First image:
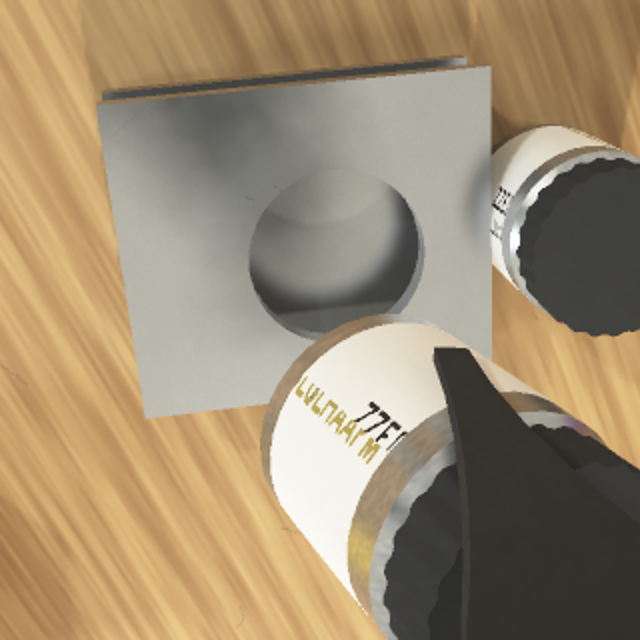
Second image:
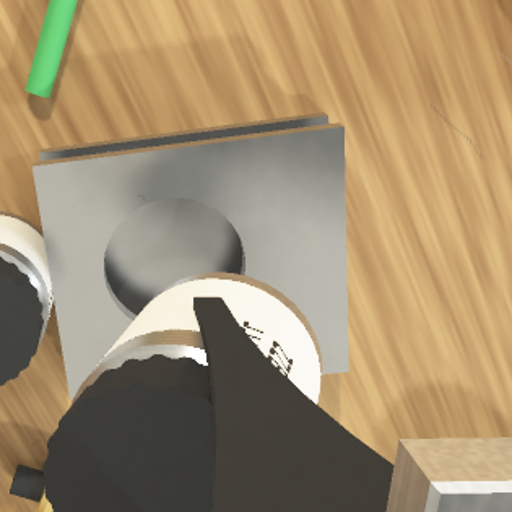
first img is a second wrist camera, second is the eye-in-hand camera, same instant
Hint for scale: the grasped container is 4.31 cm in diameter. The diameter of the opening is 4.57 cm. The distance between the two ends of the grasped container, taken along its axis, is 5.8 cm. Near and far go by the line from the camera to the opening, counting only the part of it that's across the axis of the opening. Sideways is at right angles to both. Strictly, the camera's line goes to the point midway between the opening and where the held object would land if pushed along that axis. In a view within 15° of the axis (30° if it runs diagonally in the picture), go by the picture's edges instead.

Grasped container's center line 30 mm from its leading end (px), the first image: [451, 500]
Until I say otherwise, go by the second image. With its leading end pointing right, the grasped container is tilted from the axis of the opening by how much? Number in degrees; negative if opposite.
16
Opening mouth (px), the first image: [337, 259]
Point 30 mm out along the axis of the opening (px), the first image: [356, 295]
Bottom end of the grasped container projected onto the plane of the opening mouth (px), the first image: [309, 282]
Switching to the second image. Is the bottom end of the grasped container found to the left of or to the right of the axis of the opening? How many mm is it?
Right, 8.2 mm
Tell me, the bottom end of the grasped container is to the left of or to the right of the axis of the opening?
Right
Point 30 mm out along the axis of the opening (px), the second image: [179, 300]
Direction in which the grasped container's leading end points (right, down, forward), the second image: [0.33, -0.36, 0.87]
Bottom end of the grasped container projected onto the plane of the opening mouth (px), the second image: [196, 249]
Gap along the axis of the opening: 85.9 mm
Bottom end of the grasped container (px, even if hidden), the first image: [366, 422]
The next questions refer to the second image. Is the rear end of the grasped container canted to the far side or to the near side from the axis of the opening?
Near side
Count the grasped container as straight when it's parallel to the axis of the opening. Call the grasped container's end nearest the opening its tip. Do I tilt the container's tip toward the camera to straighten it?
Yes.
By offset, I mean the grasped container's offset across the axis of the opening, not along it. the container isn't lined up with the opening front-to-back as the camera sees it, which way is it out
forward, toward the camera
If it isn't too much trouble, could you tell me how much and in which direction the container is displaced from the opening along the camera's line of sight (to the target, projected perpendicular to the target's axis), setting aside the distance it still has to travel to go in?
4.6 mm toward the camera
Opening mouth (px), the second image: [174, 267]
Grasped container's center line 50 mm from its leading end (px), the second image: [169, 472]
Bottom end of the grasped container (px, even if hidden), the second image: [224, 361]
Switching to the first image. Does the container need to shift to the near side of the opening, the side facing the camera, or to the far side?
near
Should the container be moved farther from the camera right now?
No
